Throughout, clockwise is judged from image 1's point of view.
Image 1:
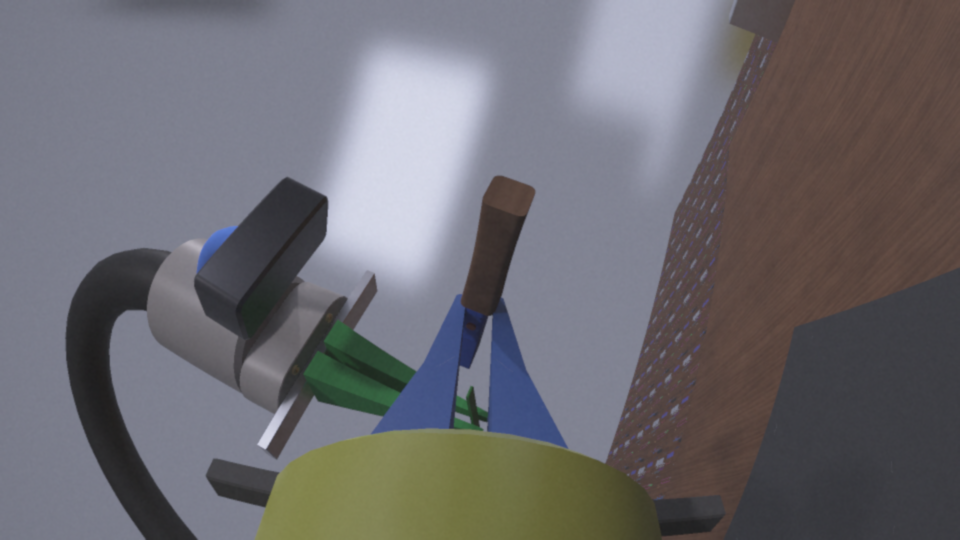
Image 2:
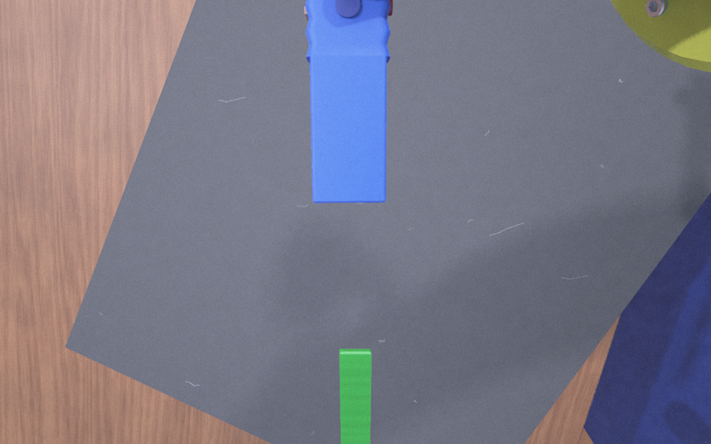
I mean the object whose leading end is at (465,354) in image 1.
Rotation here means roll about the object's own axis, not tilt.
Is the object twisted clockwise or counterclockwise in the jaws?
clockwise

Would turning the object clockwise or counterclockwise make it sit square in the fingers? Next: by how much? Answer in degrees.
counterclockwise, 16 degrees
